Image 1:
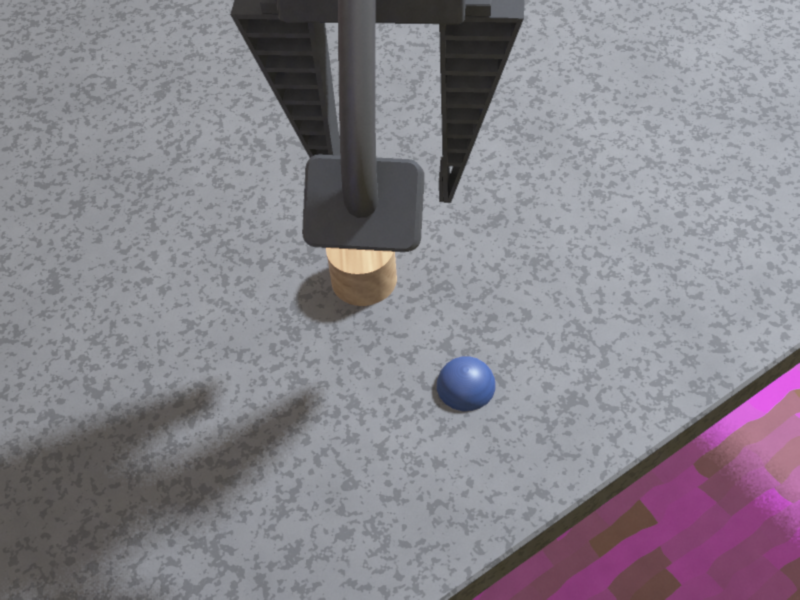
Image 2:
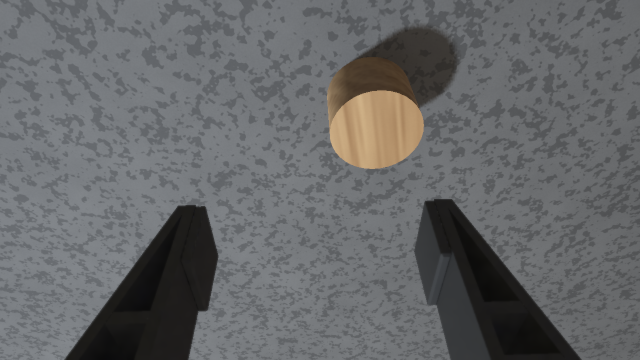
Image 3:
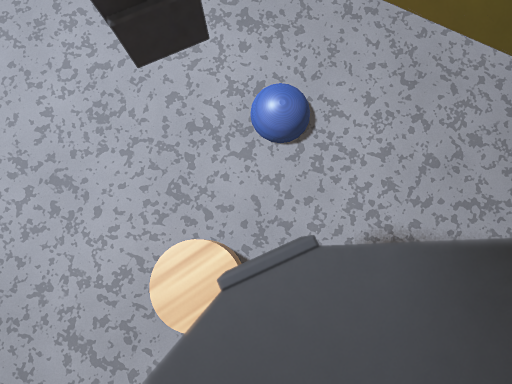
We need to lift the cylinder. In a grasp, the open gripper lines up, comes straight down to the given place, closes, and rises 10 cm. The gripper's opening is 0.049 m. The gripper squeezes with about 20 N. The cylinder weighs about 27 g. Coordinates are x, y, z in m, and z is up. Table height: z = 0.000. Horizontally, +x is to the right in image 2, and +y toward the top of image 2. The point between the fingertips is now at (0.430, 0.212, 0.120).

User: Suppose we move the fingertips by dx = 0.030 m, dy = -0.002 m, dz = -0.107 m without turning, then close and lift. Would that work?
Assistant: No

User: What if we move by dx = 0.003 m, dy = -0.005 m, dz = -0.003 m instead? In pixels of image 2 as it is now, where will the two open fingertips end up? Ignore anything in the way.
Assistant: (231, 236) and (425, 231)

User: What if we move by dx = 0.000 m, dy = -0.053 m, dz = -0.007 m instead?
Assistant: (242, 323) and (390, 319)

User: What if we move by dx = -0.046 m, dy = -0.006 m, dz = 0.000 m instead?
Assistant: (27, 251) and (228, 246)

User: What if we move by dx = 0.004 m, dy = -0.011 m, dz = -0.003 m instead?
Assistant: (235, 253) and (423, 248)
